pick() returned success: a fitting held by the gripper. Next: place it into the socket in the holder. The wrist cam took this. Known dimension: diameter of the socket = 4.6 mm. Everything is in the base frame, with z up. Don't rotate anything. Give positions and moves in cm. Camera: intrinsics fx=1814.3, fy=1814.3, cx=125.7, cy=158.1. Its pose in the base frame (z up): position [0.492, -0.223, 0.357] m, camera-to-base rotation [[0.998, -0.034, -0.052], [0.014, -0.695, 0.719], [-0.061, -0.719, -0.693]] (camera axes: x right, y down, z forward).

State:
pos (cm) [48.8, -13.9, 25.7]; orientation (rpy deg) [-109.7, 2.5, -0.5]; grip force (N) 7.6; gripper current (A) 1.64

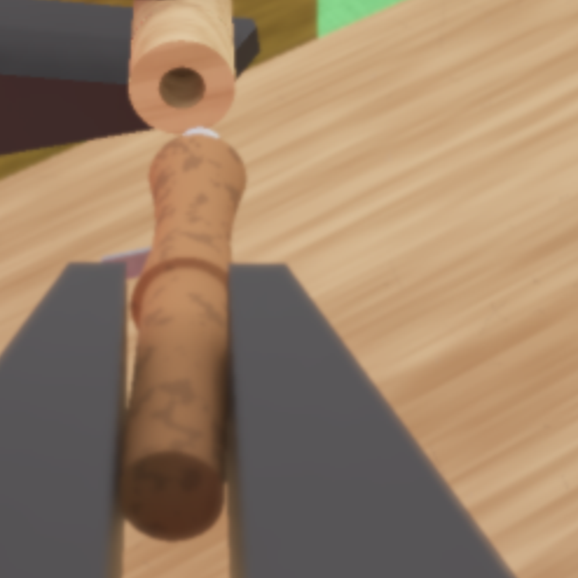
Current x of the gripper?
48.8 cm
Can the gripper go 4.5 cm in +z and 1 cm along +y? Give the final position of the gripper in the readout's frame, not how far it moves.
[48.8, -12.9, 30.2]
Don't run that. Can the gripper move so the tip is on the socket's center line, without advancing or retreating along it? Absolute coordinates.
[48.6, -13.9, 25.7]
